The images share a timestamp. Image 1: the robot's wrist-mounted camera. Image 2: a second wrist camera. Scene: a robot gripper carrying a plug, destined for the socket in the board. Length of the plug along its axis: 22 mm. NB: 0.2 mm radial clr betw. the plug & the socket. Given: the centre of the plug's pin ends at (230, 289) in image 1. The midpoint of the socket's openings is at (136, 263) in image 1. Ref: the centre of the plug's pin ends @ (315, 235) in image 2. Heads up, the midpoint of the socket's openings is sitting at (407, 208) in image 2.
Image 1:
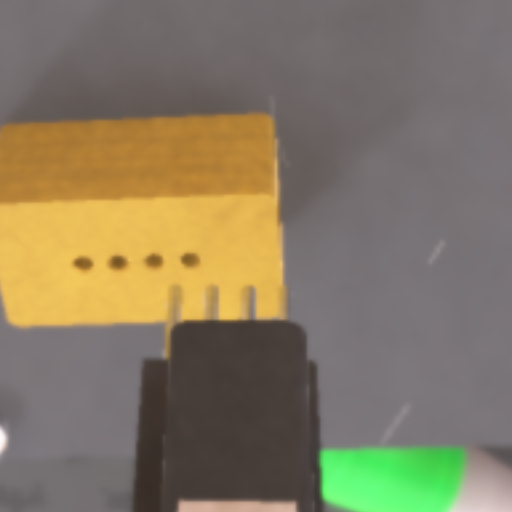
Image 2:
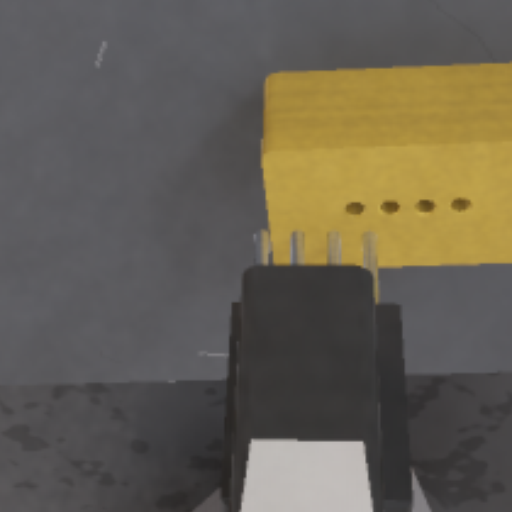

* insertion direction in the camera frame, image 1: [0.03, -0.60, 0.80]
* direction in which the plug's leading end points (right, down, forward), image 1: [0.03, -0.60, 0.80]
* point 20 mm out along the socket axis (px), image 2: (426, 455)
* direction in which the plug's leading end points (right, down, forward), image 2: [0.03, -0.60, 0.80]
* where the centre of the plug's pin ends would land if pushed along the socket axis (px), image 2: (315, 208)
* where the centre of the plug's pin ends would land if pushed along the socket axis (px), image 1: (230, 262)
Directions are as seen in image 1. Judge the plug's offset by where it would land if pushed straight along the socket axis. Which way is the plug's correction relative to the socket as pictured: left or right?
Left
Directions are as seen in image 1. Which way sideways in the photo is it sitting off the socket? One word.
right
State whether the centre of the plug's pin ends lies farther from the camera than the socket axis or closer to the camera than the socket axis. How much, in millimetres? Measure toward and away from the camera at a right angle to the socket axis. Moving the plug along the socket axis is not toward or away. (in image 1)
closer, 0.5 mm
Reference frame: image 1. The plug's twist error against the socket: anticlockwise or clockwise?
The twist error is clockwise.
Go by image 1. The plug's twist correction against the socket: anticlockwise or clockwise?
The twist correction is anticlockwise.
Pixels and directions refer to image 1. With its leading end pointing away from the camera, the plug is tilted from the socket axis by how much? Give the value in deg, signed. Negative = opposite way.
0.0
